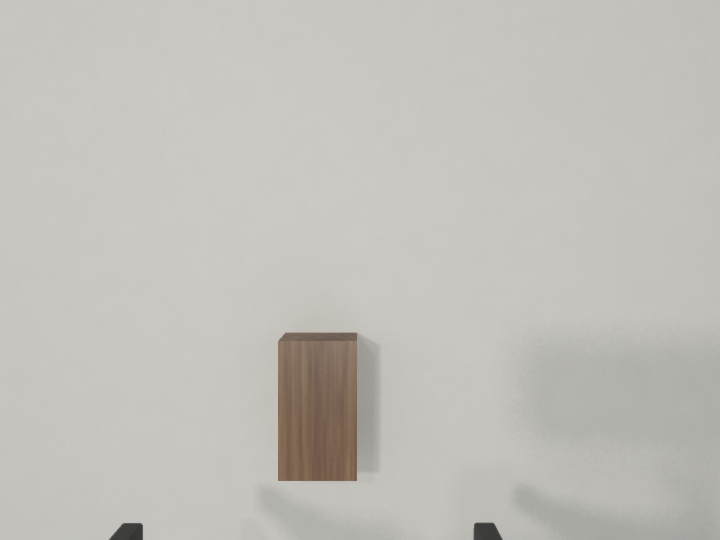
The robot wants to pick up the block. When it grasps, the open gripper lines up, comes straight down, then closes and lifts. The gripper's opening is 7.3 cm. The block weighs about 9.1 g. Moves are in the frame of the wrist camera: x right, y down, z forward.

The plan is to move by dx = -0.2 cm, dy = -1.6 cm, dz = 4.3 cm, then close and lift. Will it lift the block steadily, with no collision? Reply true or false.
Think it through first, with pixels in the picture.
Open fingertips: (196, 411) and (437, 412)
Their height above the table: 0.7 cm
Way in: clear.
The fingers overlap it by 1.0 cm from their tips.
Width at the pads: 2.1 cm
Once gripped, the pads press on it head-on.
Weight: about 9.1 g
Center of mass: (319, 403), 0.3 cm horizontally from the middle of where it's gripped
The pads can hold that.
Answer: true
